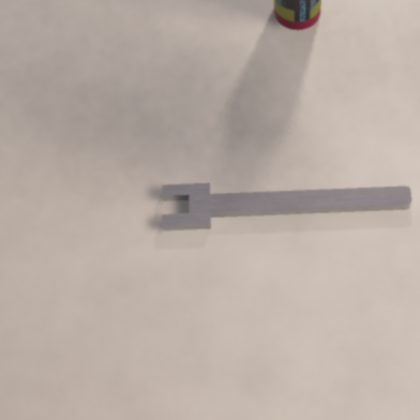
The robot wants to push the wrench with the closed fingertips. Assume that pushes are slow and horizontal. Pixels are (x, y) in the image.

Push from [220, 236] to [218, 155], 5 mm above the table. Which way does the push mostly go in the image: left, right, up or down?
up

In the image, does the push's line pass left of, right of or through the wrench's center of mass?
Left of it

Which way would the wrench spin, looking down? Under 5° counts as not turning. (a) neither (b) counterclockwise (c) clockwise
c
